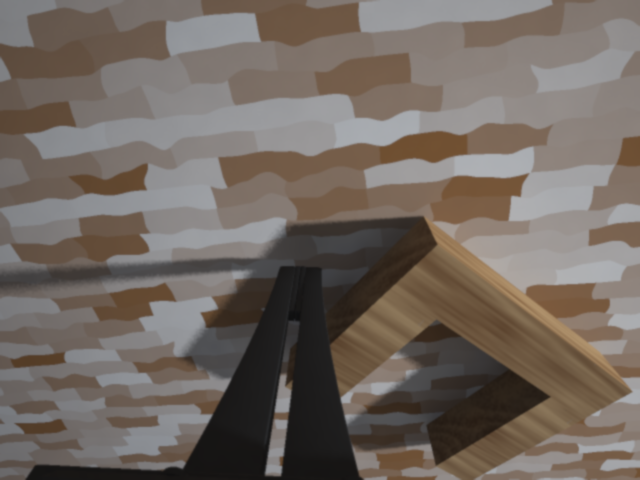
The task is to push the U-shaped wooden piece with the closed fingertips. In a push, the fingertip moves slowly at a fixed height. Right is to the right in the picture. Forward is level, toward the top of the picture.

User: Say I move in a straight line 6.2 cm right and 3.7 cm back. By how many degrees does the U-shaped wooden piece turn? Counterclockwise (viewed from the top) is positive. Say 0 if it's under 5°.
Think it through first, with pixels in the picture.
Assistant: The push goes from (301, 270) to (435, 338).
In the picture, it goes mostly right.
The center of mass is at (464, 357). Projected to the push's height, it's at (462, 352).
The push's line passes through the center of mass.
Pushing right, through the center of mass, slides it with almost no turn.
Answer: 0
